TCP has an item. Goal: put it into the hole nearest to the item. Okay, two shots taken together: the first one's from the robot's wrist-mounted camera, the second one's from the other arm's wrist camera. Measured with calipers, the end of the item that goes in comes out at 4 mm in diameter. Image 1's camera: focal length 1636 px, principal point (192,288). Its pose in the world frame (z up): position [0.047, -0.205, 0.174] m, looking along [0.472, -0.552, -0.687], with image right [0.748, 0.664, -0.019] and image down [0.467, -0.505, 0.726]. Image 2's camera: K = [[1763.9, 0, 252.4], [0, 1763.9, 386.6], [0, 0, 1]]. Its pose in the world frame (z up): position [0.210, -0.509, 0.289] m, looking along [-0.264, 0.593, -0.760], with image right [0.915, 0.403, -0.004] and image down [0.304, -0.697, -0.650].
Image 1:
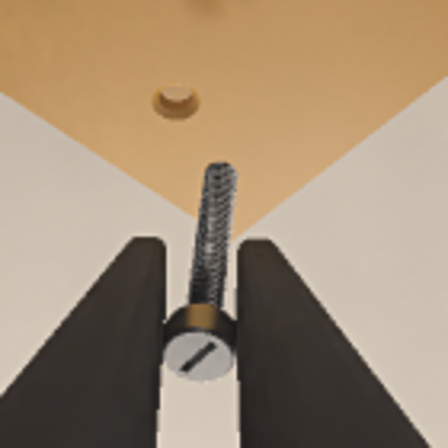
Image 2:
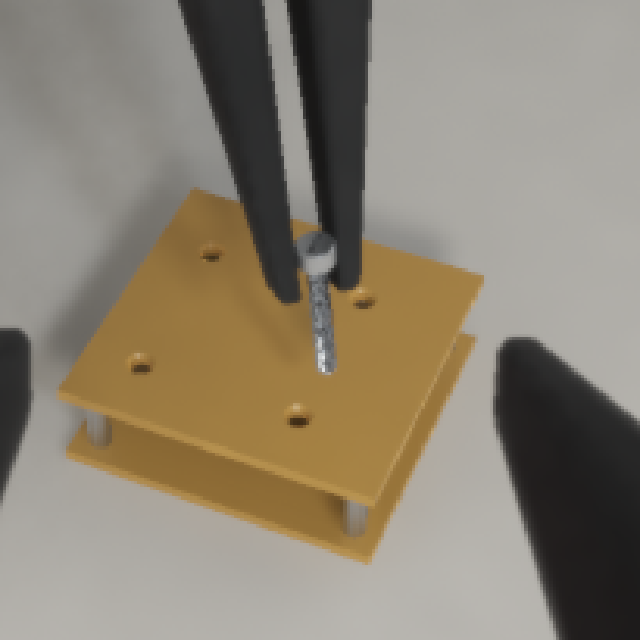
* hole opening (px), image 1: (175,101)
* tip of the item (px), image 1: (221,173)
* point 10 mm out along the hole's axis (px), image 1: (173,157)
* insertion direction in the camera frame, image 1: [0.02, -0.73, 0.69]
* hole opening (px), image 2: (298,415)
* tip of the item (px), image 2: (326,367)
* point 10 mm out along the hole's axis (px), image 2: (299,382)
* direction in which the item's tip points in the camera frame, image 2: [0.10, 0.70, 0.70]
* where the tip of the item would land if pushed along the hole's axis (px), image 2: (325,409)
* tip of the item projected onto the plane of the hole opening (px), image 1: (221,103)
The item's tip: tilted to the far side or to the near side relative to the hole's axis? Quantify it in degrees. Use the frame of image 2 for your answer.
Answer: near side, 4°
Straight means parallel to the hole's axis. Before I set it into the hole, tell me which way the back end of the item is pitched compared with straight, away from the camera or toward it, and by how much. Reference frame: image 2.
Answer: Away from the camera by 4°
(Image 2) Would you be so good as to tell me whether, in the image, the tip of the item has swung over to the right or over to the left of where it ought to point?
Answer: It has swung 6° over to the right.
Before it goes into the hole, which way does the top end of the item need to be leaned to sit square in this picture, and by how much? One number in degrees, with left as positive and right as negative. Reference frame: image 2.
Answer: -6°
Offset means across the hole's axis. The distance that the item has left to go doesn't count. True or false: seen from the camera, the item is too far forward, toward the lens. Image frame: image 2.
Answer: False
